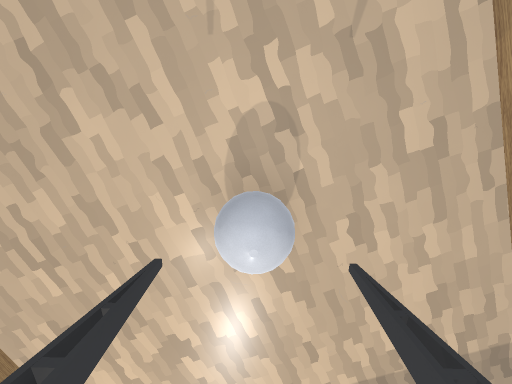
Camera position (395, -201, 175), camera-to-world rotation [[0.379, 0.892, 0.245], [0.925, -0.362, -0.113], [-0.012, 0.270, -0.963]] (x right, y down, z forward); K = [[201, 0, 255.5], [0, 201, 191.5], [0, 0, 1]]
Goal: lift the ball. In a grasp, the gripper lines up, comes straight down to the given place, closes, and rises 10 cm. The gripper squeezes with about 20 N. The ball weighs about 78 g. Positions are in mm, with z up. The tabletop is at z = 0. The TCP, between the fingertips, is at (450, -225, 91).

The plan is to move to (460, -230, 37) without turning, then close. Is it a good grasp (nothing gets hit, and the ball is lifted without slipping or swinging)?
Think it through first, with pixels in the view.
Open fingertips: (195, 231) and (315, 234)
Their height above the table: 37 mm
Way in: clear.
The fingers overlap it by 25 mm from their tips.
Width at the pads: 60 mm
Once gripped, the pads press on it about 10° from head-on.
Weight: about 78 g
Center of mass: (254, 230), 2 mm horizontally from the middle of where it's gripped
The pads can hold that.
Answer: Yes.

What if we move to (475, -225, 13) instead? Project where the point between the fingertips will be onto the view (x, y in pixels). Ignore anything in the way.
(267, 232)

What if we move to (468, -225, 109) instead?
(270, 325)

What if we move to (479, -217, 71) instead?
(284, 277)

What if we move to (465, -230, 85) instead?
(257, 283)
